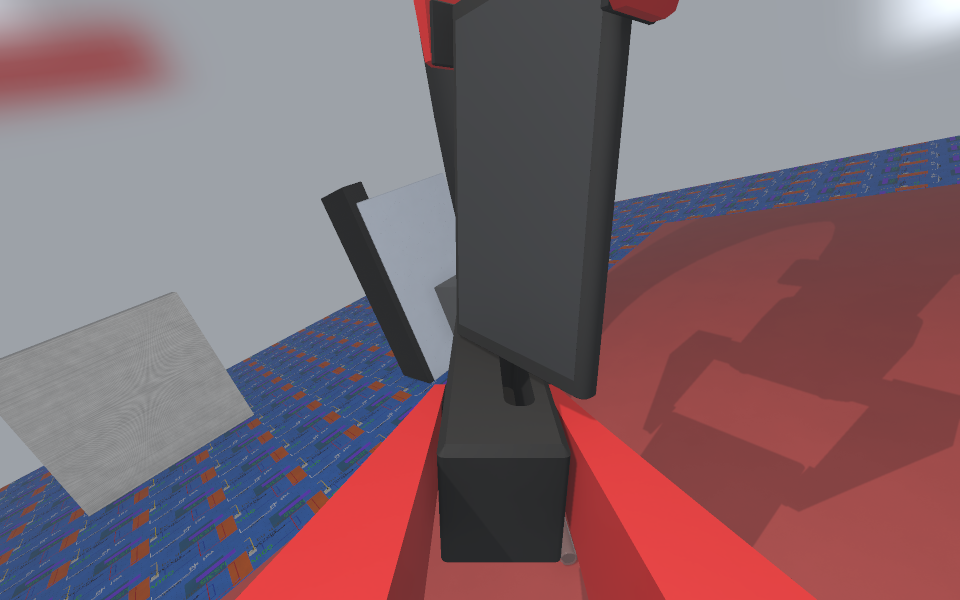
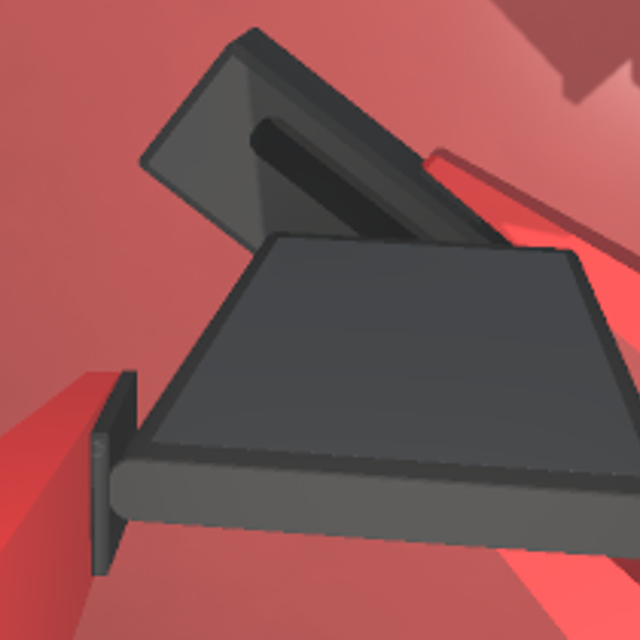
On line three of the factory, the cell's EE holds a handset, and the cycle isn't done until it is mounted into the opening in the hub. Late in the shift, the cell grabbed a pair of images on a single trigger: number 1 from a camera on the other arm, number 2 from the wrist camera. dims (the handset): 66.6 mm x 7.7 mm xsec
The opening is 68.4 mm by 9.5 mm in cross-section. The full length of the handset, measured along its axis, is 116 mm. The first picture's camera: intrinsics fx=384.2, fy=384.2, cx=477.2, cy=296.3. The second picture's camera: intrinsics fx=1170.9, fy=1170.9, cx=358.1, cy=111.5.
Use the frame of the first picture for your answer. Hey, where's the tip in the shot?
(514, 357)

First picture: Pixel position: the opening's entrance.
(511, 352)

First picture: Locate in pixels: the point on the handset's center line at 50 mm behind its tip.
(518, 213)

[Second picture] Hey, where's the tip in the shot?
(420, 257)

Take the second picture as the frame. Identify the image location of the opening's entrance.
(382, 225)

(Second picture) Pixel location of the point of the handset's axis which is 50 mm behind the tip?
(412, 330)

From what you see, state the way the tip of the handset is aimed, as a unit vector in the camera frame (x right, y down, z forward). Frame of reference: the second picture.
[0.08, -0.13, 0.99]

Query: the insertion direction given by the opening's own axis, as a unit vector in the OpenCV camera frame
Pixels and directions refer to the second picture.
[0.04, -0.16, 0.99]

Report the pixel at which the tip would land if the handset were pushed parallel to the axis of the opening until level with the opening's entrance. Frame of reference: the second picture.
(420, 253)

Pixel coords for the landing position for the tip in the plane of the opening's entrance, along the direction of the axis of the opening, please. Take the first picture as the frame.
(514, 365)

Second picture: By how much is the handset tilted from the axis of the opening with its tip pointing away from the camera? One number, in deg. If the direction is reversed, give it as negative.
+2

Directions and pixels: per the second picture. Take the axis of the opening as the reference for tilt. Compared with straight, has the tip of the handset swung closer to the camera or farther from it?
farther

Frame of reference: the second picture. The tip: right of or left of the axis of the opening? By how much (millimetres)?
Right, 8 mm

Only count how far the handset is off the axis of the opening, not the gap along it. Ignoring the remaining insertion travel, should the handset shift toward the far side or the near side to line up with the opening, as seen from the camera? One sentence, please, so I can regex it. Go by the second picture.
It should shift toward the near side.

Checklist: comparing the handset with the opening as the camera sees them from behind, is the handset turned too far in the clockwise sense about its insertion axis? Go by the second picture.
No

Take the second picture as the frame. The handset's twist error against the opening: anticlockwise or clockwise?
The twist error is anticlockwise.

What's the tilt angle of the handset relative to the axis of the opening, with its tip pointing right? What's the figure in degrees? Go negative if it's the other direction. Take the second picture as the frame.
+2

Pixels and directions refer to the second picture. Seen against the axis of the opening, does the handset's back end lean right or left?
Left
